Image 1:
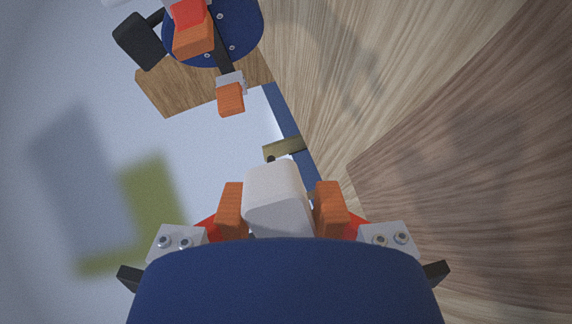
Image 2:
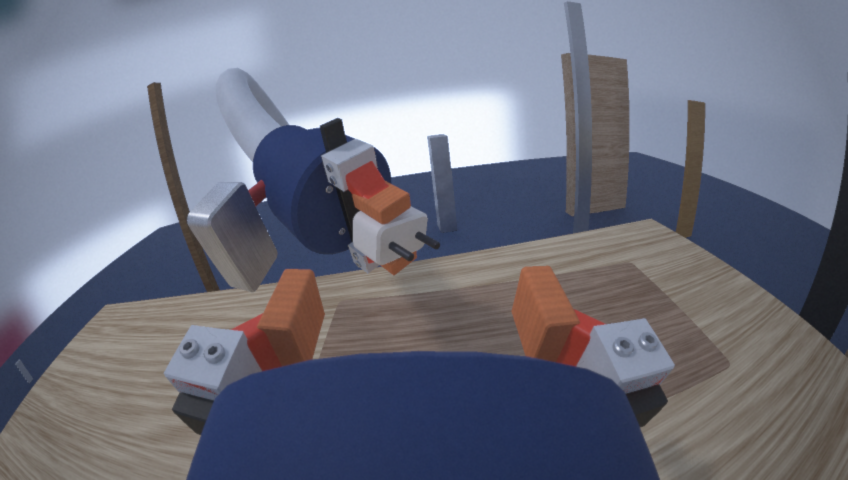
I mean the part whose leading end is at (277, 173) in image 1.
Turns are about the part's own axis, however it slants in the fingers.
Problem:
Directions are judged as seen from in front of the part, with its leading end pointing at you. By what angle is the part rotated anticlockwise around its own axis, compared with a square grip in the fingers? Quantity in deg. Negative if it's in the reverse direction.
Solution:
-17
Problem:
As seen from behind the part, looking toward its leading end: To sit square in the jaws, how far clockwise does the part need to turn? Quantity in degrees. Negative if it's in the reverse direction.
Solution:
17
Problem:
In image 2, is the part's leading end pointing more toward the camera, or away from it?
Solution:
Toward
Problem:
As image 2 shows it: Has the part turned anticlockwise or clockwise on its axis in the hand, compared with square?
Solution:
Clockwise
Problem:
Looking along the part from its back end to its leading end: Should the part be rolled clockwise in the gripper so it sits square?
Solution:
Yes
